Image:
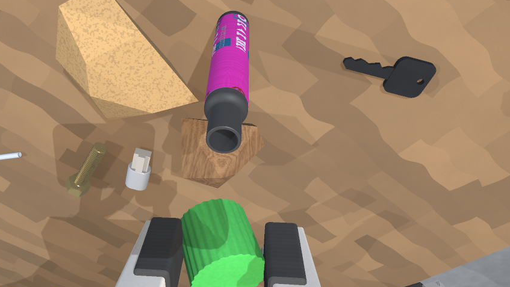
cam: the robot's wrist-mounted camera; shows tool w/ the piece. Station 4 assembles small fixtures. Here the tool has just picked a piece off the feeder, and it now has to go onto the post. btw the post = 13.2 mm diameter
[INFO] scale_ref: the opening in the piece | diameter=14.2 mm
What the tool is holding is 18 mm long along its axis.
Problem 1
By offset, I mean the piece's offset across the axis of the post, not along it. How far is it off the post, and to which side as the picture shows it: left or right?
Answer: 1.5 mm to the left

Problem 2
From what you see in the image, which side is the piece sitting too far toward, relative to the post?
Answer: The left

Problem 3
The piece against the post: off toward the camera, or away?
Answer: toward the camera

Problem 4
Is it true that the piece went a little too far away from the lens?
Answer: No

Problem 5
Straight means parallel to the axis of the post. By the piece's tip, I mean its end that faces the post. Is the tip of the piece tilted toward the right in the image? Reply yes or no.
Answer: no

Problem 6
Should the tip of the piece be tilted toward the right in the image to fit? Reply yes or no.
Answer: yes

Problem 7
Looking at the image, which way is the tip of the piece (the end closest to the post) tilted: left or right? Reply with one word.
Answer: left
